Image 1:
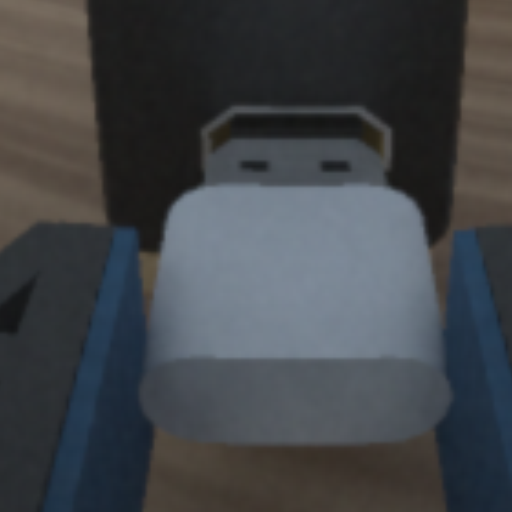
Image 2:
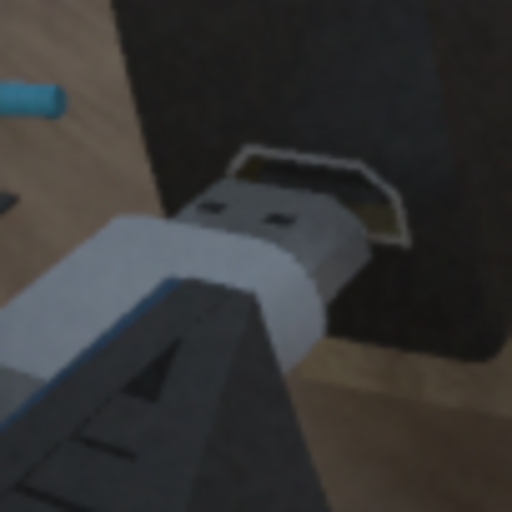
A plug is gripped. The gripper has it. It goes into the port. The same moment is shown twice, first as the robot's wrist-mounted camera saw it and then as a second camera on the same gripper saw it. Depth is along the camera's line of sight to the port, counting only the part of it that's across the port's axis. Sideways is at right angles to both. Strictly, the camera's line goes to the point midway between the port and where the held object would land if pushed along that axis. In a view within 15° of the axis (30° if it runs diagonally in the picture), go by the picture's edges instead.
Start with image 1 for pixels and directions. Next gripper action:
It's lined up and straight, so slide it straight in.
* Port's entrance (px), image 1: (296, 139)
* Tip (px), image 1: (294, 160)
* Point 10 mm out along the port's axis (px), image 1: (296, 207)
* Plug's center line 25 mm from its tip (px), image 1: (295, 379)
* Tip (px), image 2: (285, 213)
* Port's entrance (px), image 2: (312, 193)
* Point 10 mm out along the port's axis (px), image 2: (237, 260)
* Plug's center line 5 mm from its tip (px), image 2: (247, 247)
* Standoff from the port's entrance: 3 mm
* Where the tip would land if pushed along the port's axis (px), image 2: (310, 191)
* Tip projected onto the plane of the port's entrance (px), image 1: (294, 138)

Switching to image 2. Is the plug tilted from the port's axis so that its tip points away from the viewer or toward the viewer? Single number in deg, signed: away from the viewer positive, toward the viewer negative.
0.1
